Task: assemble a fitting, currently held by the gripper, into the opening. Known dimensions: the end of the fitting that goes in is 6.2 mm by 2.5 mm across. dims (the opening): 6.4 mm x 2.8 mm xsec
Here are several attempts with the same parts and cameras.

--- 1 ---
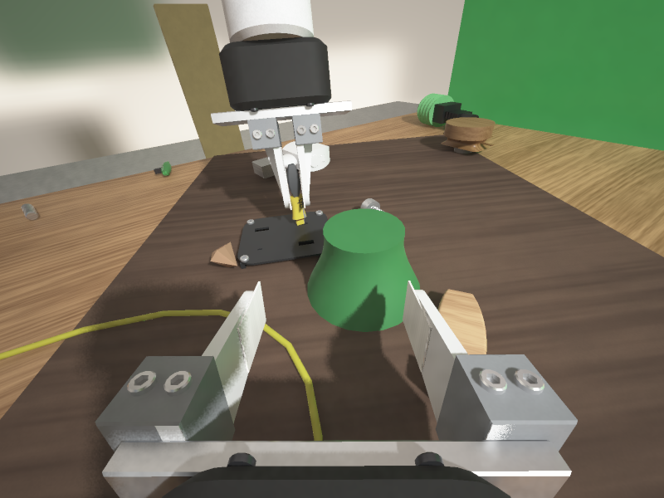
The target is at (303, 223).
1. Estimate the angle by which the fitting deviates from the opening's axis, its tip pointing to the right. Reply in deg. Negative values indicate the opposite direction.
0
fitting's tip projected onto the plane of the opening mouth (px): (300, 223)
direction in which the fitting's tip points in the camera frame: [0.06, 0.80, 0.60]

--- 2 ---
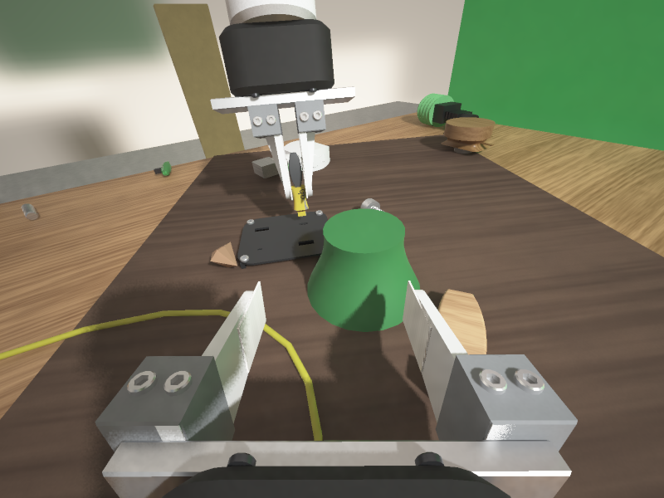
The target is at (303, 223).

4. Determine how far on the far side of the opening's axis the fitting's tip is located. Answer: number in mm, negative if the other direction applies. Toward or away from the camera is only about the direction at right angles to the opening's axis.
0.0

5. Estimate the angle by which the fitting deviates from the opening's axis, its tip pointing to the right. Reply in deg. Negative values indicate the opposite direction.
0
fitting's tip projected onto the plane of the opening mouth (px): (303, 223)
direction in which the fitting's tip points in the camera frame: [0.06, 0.80, 0.60]

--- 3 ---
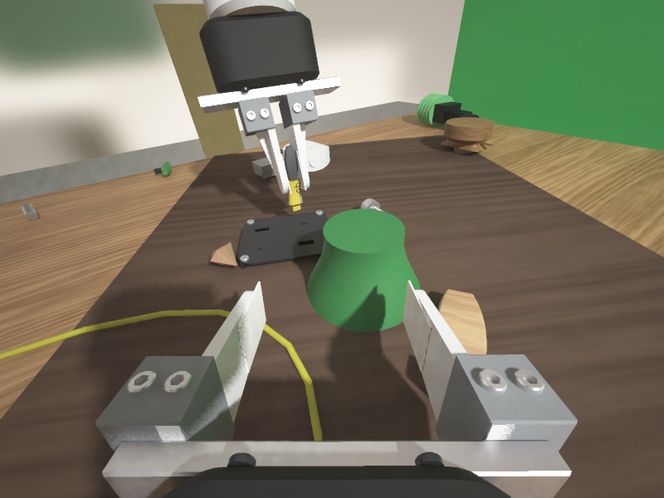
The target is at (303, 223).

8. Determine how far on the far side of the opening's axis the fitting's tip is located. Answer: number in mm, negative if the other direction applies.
2.7

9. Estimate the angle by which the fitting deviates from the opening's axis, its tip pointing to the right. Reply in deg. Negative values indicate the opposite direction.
-2
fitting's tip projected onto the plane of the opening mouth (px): (298, 222)
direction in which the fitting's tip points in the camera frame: [0.02, 0.80, 0.60]

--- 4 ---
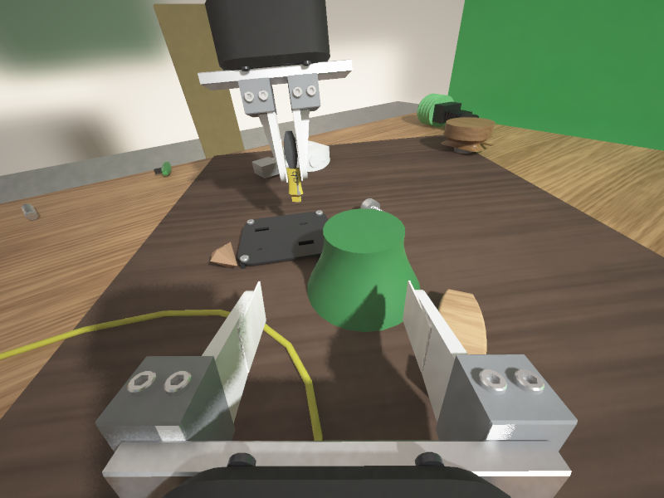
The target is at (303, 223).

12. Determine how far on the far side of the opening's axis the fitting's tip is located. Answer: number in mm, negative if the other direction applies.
-2.0

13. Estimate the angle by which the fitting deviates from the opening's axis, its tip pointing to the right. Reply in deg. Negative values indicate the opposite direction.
-2
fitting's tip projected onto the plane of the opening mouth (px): (300, 225)
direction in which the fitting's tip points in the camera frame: [0.05, 0.88, 0.46]

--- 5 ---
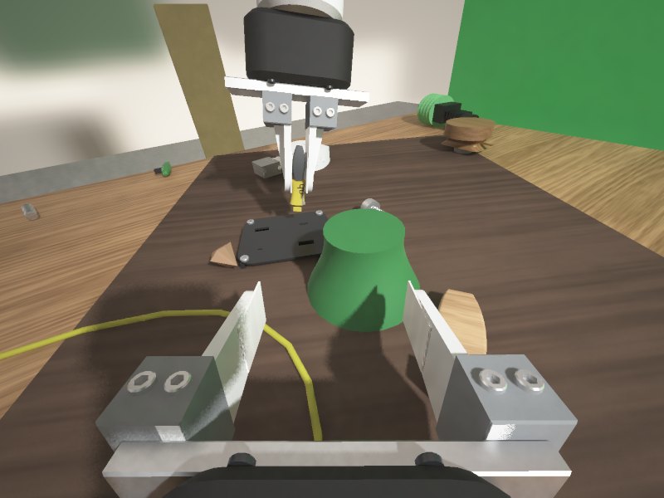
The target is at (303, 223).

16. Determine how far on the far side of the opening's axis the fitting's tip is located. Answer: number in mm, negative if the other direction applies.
-0.1

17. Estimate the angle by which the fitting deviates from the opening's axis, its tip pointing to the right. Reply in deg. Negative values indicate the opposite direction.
-10
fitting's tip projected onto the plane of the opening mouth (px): (299, 224)
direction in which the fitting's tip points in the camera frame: [-0.10, 0.82, 0.56]

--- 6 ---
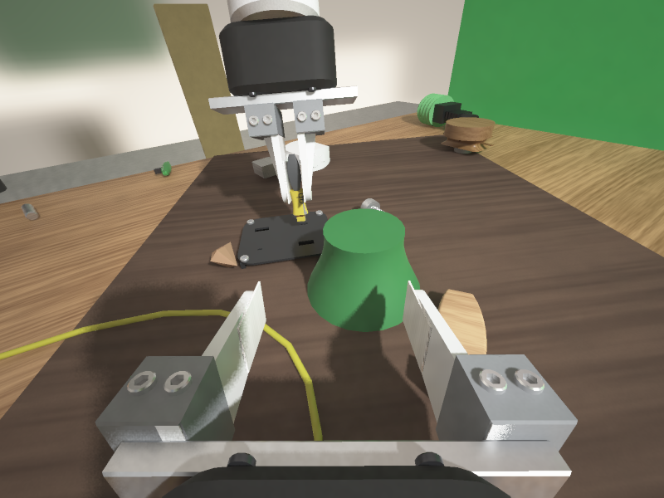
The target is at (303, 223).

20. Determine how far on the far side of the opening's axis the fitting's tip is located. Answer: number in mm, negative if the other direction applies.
-10.0

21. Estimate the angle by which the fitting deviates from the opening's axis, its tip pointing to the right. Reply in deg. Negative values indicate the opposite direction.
0
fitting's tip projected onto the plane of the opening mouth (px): (303, 230)
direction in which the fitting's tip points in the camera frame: [0.07, 0.82, 0.57]

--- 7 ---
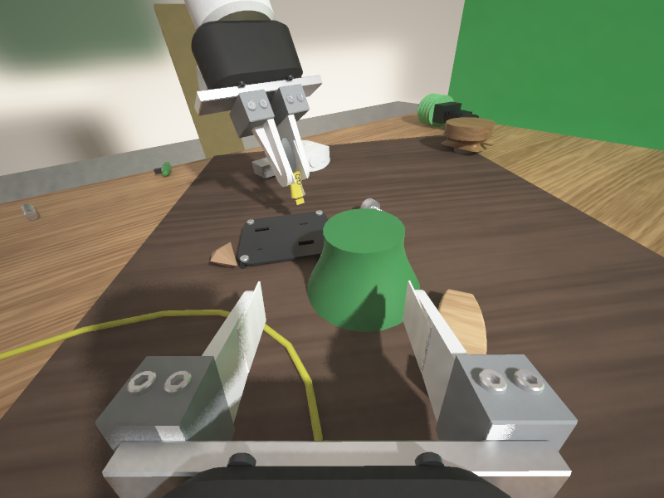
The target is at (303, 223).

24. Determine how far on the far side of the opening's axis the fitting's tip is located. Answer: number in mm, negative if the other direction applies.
5.0

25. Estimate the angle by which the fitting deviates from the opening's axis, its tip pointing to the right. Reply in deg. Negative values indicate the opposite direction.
6
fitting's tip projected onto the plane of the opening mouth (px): (302, 220)
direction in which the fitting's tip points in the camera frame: [0.19, 0.87, 0.46]

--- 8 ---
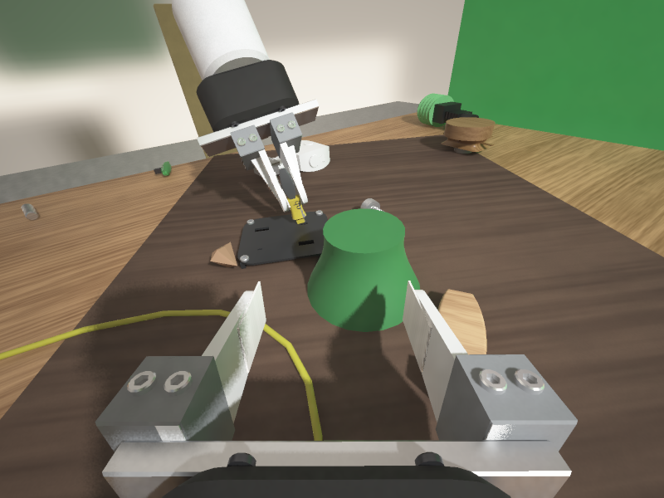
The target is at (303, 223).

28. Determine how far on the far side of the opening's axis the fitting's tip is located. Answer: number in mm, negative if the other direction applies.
1.4

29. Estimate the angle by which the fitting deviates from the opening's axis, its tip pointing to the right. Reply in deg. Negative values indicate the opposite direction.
9
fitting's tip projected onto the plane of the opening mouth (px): (301, 223)
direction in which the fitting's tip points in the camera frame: [0.18, 0.66, 0.73]
